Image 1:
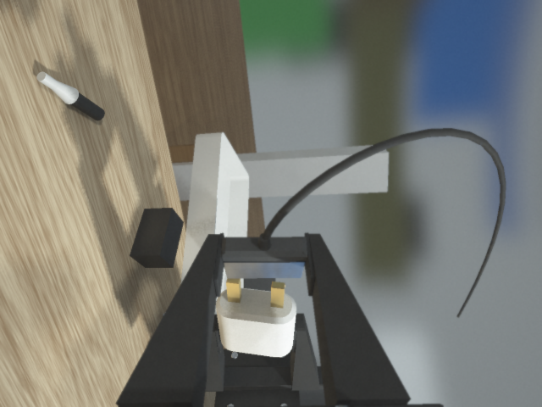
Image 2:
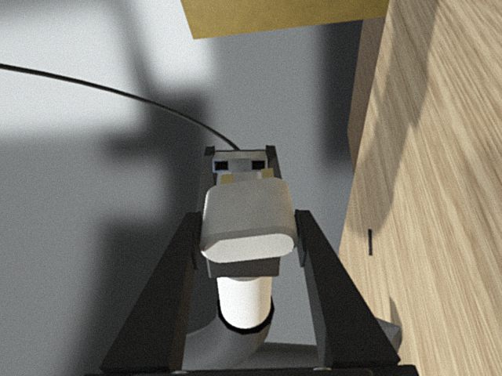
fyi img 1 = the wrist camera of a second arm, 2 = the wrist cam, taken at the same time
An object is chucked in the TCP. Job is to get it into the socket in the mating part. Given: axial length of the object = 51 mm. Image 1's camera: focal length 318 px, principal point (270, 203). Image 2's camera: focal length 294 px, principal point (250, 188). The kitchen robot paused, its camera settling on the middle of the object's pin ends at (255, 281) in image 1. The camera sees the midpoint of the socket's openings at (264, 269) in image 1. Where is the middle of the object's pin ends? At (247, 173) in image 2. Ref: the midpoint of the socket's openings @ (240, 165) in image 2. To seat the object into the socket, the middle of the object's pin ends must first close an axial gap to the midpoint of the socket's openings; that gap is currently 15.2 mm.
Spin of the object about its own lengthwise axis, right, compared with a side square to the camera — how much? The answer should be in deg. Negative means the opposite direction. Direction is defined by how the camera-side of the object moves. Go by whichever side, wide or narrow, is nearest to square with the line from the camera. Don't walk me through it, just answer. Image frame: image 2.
-9
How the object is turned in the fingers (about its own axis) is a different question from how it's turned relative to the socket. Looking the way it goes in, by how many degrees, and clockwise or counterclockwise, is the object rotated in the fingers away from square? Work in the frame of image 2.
It's rotated 9° counterclockwise away from square.
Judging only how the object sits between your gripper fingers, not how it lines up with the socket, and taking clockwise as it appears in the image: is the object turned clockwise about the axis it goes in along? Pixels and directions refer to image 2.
No
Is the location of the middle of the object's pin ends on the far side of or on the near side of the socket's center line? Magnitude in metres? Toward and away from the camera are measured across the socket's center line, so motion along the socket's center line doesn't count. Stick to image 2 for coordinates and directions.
0.0002 m to the far side
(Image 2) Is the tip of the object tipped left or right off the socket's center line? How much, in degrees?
1° left
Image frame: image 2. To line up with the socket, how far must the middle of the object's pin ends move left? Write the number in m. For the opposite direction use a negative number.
0.0044
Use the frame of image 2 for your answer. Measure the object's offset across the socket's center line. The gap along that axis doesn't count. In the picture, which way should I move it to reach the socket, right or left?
left
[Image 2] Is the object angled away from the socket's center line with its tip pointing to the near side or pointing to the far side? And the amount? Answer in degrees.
20° to the near side
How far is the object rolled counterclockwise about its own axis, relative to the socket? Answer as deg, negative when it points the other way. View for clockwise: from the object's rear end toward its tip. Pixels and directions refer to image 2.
9
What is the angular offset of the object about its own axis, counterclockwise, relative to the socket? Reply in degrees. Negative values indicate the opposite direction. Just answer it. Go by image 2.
9
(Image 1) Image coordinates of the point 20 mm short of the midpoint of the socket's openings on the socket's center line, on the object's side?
(264, 284)
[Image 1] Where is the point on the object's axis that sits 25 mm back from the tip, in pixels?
(256, 312)
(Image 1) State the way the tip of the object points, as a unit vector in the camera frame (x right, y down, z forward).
[0.01, -0.80, -0.60]
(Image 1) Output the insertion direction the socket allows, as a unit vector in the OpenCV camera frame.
[0.02, -0.56, -0.83]
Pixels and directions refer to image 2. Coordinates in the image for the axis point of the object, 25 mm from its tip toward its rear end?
(247, 205)
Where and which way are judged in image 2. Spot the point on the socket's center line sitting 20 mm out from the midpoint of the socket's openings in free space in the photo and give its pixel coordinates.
(239, 175)
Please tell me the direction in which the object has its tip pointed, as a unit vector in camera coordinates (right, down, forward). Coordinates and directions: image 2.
[-0.02, -0.65, 0.76]
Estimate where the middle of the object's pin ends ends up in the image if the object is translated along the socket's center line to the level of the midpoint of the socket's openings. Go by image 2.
(247, 165)
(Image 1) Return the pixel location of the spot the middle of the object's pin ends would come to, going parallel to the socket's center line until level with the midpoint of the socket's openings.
(254, 269)
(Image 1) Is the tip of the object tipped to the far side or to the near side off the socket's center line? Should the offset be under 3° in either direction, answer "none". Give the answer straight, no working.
Far side
